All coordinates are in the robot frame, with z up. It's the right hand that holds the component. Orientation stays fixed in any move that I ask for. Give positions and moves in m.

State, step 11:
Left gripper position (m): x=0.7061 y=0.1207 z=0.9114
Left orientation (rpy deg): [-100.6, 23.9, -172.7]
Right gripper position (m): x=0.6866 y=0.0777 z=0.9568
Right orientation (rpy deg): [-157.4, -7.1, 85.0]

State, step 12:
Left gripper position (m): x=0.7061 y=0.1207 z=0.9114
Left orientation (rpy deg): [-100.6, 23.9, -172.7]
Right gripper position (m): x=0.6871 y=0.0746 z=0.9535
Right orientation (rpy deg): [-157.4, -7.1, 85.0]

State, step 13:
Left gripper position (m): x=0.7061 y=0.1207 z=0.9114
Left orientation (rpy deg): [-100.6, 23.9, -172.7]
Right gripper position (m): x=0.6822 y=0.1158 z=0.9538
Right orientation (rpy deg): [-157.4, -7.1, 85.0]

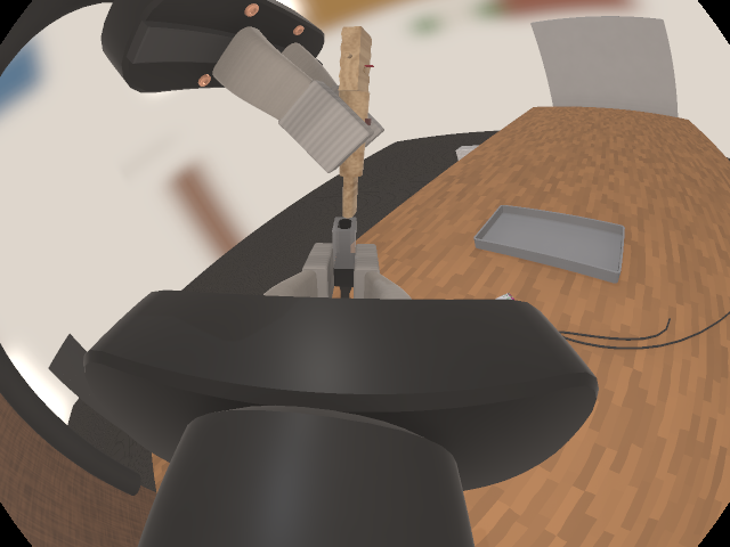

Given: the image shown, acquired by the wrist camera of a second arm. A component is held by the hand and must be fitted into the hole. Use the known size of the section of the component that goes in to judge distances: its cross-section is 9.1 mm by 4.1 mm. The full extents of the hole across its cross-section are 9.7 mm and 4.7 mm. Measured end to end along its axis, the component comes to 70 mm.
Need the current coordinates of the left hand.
x=0.7061 y=0.1207 z=0.9114
